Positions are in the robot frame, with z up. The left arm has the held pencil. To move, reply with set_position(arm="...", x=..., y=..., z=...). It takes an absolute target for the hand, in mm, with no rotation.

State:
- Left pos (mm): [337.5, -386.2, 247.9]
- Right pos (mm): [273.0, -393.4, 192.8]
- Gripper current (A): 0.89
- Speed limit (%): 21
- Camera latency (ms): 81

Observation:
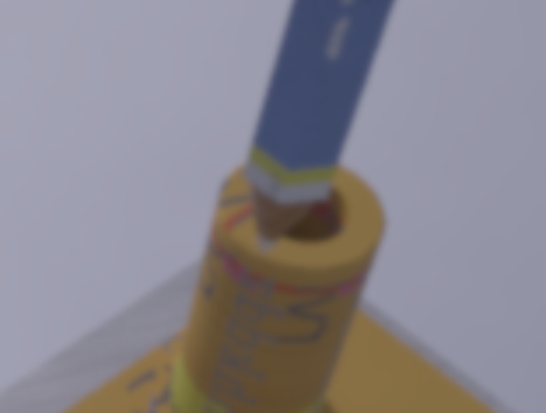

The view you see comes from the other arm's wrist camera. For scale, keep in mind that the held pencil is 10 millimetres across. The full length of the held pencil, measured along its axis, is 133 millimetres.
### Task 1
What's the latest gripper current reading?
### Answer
0.89 A
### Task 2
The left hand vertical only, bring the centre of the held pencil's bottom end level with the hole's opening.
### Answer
set_position(arm="left", x=337.5, y=-386.2, z=245.4)
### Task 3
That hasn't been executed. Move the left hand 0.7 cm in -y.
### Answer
set_position(arm="left", x=337.5, y=-393.2, z=247.9)
